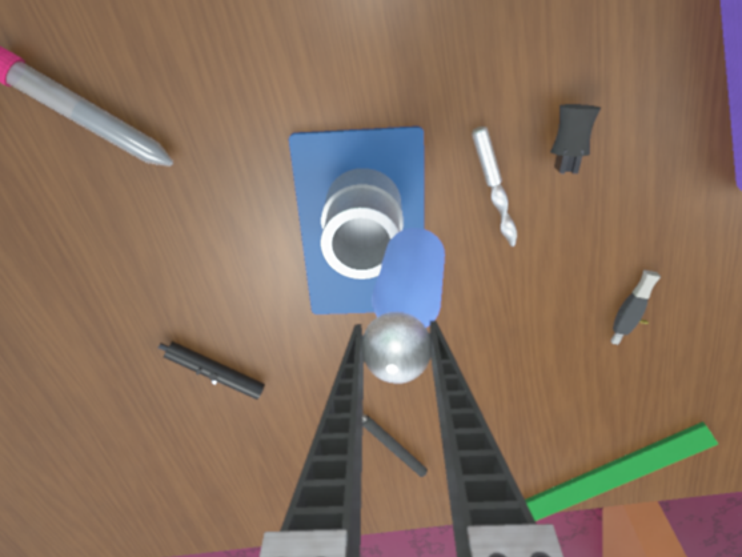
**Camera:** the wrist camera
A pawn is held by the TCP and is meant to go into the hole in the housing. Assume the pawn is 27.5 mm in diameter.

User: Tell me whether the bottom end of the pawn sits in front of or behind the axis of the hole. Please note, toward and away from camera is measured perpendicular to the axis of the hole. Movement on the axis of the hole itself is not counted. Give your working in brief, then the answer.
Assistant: Leading end at (415, 253), hole at (361, 244)
Gap along the axis ≈ 16.7 mm
Pushed straight in, it lands at (413, 237)
Its miss has a component of 4.9 px toward the viewer
Scale that way ≈ 1.75 px/mm
Offset = 4.9 / 1.75 = 2.8 mm
Final answer: in front

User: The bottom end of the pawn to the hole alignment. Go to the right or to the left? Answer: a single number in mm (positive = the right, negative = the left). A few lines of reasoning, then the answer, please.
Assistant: Leading end at (415, 253), hole at (361, 244)
Gap along the axis ≈ 16.7 mm
Pushed straight in, it lands at (413, 237)
Its miss has a component of 52.2 px to the right
Scale that way ≈ 1.98 px/mm
Offset = 52.2 / 1.98 = 26.4 mm
Final answer: -26.4

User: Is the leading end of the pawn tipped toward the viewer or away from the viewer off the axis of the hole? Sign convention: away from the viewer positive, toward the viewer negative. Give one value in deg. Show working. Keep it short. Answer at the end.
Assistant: If it were straight, the pawn would be seen about 30° from end-on
It's seen about 27° from end-on
Its rear end leans 30 - 27 = 3° toward the viewer, so its leading end points away from the viewer
Final answer: 3

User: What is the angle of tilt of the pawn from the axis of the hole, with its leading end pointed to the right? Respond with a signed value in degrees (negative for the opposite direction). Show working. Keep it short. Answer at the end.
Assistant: Leading end at (415, 253)
50 mm back along its center line: (403, 311)
If it were straight, that would be at (424, 316)
The difference has a component of 20.1 px to the left
At about 2.58 px/mm, that's 20.1 / 2.58 = 7.8 mm
Its rear end leans asin(7.8 / 50) = 9° that way, so its leading end points to the right
Final answer: 9

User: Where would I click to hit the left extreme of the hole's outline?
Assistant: (331, 246)

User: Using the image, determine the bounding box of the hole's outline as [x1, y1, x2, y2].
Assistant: [331, 217, 391, 270]

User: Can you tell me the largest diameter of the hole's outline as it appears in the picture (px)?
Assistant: 60

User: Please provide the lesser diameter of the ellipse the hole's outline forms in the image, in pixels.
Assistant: 53

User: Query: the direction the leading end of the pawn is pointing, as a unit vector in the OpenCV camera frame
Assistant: [0.17, -0.45, 0.88]
